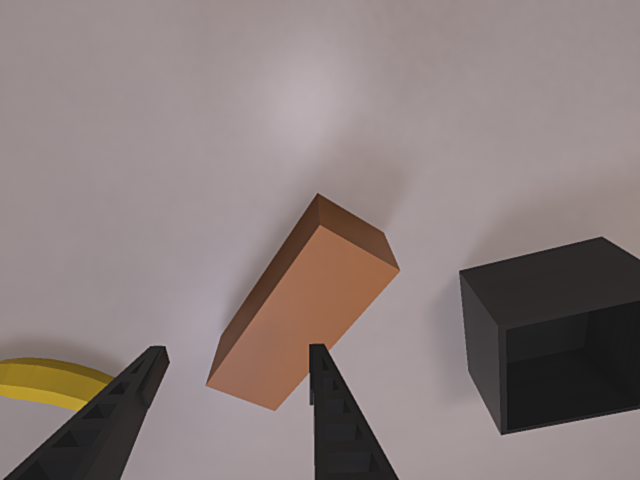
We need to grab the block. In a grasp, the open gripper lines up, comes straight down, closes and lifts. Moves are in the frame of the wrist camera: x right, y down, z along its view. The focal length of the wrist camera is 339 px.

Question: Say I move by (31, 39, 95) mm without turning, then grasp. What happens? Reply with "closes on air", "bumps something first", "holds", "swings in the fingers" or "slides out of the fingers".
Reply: bumps something first

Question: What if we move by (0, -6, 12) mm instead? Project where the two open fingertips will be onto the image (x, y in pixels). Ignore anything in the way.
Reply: (179, 331) and (309, 329)

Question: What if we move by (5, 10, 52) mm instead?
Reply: (220, 340) and (321, 338)

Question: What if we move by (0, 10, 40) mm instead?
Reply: (203, 346) and (312, 345)

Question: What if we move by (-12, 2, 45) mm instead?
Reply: (184, 328) and (289, 327)

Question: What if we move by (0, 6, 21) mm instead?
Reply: (189, 350) and (310, 348)

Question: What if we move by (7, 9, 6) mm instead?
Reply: (191, 370) and (325, 368)

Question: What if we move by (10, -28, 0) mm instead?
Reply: (194, 281) and (334, 280)

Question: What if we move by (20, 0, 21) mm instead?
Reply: (233, 338) and (354, 336)
